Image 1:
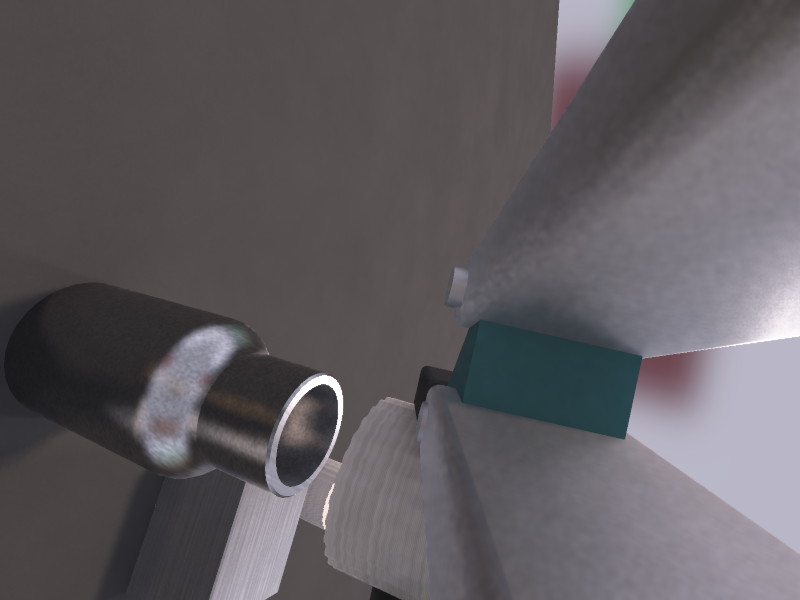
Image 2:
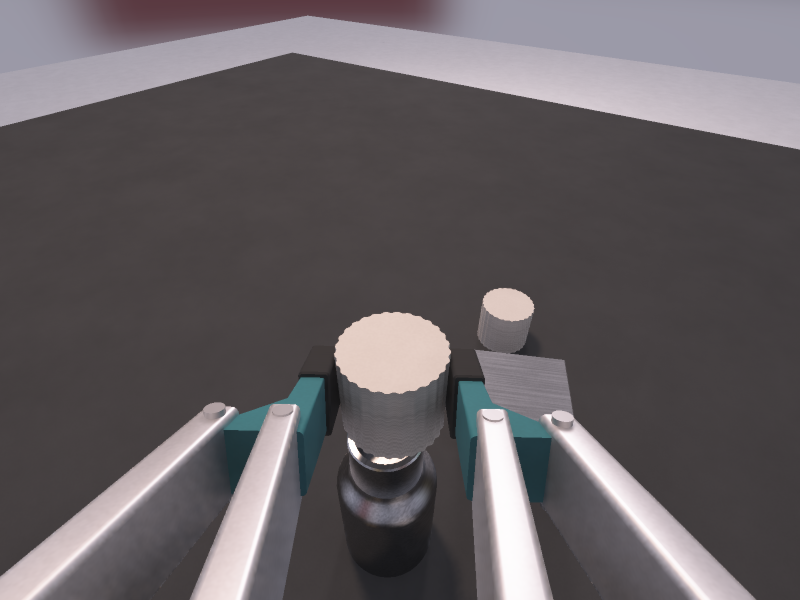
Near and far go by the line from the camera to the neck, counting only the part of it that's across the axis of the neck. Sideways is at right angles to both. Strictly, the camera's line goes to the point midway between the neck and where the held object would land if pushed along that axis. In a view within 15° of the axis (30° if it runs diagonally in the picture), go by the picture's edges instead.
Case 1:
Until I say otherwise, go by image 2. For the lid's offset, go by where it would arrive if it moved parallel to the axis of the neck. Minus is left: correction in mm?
-2.7 mm
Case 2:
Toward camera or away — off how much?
3.6 mm toward the camera.
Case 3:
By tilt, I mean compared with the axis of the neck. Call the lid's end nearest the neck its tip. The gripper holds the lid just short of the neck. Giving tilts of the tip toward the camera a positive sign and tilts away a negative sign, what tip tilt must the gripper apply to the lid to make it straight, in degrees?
-2°
